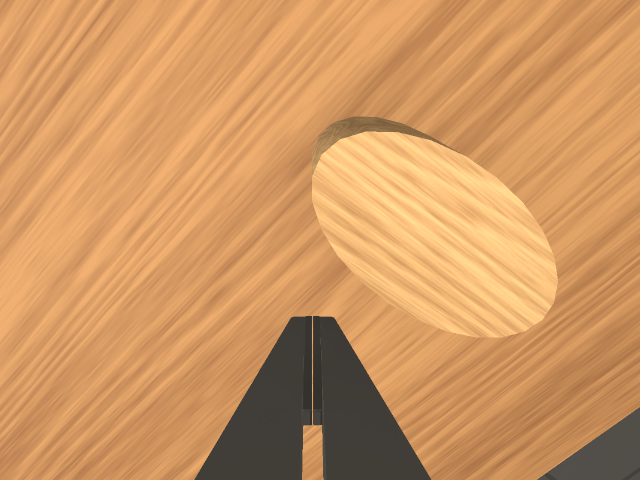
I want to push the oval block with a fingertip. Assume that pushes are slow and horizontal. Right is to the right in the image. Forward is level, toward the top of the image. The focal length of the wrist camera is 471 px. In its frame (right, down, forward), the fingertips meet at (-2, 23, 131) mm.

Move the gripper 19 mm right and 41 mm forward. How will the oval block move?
It slides, and turns clockwise by about 40° (seen from above).

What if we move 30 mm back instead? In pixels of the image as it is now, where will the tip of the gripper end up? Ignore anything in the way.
(313, 409)

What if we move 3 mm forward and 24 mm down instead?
(312, 277)

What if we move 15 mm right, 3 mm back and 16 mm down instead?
(360, 303)
